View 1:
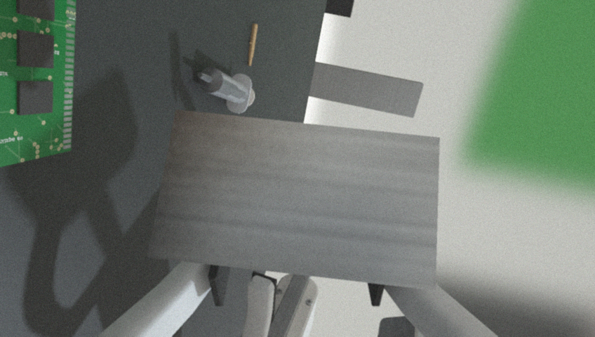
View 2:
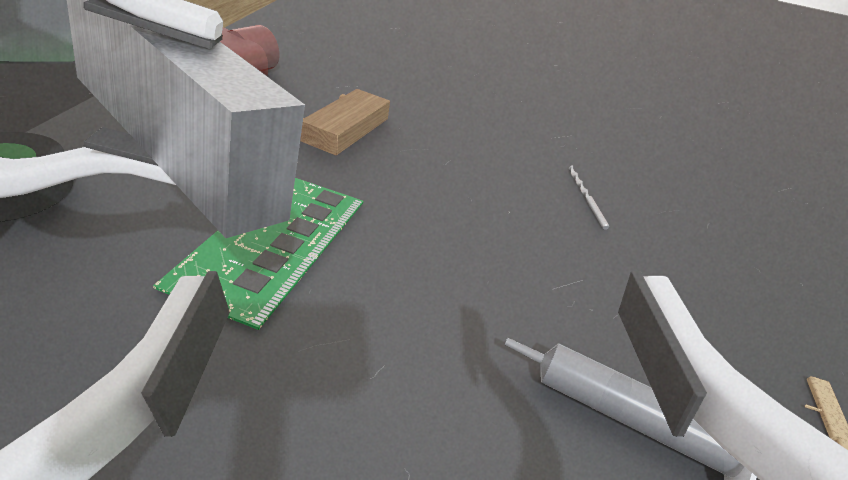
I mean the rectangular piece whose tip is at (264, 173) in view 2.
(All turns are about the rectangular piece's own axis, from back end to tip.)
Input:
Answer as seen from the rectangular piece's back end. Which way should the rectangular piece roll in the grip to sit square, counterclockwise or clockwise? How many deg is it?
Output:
6° counterclockwise

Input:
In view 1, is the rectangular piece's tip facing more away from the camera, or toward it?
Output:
Away

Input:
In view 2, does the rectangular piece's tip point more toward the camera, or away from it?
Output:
Toward

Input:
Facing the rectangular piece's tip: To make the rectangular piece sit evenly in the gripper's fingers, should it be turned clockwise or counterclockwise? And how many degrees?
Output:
6° clockwise
